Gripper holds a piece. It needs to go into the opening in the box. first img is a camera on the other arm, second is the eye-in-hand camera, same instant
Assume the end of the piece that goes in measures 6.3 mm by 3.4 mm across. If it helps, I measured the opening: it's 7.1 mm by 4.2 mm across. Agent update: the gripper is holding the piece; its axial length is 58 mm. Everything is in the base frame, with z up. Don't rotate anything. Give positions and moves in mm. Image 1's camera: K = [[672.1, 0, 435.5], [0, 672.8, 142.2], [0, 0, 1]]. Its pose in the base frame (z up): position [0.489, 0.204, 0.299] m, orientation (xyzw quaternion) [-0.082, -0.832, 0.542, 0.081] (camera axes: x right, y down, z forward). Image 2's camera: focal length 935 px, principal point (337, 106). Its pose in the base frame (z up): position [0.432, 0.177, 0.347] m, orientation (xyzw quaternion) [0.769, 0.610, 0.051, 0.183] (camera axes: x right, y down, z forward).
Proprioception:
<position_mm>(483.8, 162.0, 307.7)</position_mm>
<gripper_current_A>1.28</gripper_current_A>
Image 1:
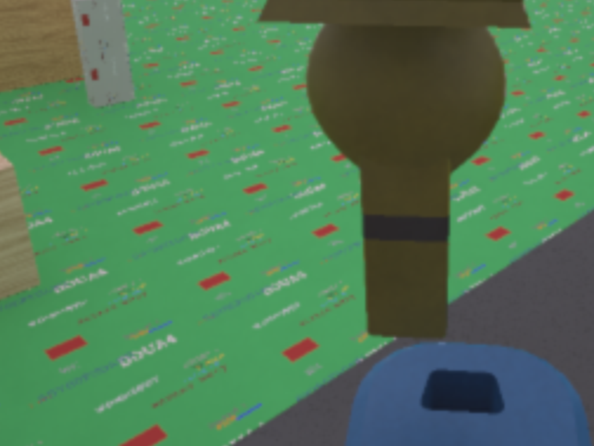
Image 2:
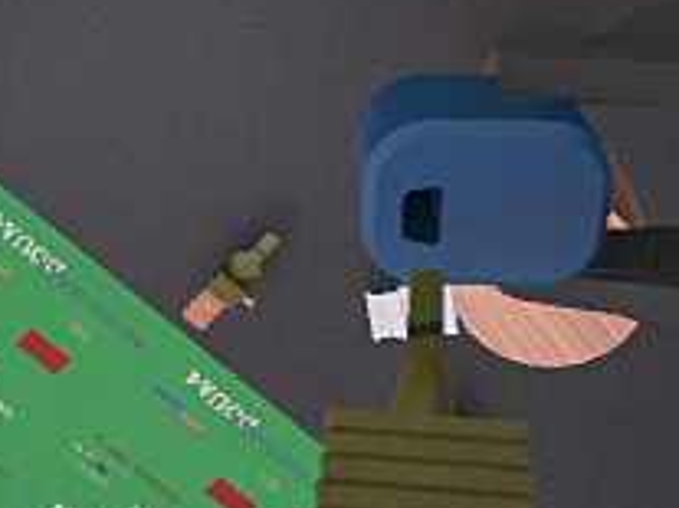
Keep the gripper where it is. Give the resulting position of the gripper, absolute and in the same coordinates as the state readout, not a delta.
(483.8, 162.0, 307.7)

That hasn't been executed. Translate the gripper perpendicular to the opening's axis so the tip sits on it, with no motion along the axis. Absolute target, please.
(479.2, 163.3, 307.7)
